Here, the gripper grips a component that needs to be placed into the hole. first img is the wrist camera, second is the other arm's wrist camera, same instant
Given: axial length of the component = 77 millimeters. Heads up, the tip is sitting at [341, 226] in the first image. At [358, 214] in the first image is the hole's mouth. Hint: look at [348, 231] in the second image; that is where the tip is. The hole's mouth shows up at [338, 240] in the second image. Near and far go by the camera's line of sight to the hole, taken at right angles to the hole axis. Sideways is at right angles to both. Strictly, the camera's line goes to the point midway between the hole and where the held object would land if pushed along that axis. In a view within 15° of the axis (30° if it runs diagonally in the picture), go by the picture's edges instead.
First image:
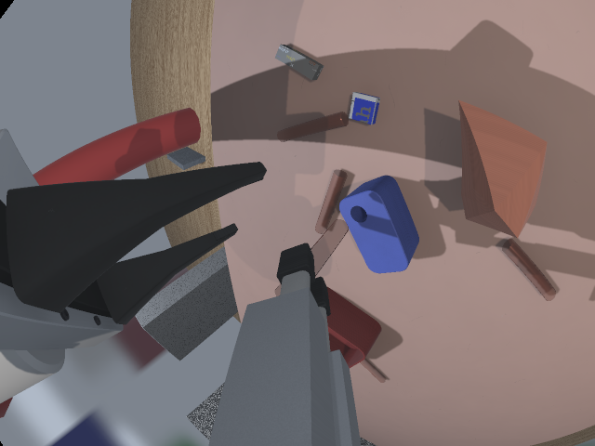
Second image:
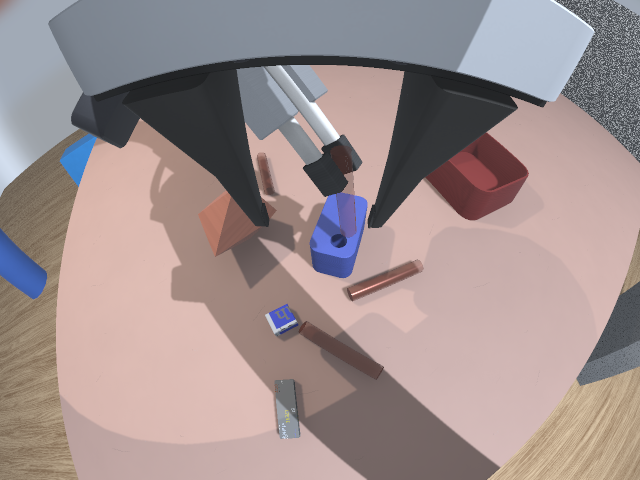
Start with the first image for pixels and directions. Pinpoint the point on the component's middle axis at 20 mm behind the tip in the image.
[330, 240]

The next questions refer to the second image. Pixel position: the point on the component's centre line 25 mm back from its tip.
[346, 210]

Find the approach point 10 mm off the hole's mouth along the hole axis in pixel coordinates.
[338, 234]

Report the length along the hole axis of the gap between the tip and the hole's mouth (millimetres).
16.0

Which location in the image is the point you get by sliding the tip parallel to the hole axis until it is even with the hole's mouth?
[347, 242]

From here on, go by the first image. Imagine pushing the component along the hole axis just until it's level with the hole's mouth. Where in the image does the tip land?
[350, 216]

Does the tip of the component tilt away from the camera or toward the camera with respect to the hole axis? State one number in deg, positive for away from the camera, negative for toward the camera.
5.1

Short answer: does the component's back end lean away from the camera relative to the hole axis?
no

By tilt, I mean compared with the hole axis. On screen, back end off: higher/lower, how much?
Lower, 5.5°

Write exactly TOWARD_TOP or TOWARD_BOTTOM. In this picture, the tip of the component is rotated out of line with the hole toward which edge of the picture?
TOWARD_TOP

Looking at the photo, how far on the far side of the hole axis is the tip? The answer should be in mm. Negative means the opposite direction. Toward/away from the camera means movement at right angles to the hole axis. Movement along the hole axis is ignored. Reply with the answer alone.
7.5

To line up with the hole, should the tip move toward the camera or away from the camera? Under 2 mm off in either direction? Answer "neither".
toward

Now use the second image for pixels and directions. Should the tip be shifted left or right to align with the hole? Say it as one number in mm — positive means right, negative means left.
-7.9

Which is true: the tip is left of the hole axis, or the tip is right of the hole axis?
right

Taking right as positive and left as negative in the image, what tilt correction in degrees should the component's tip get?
-6.0°

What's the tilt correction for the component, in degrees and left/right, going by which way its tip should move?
6.0° left
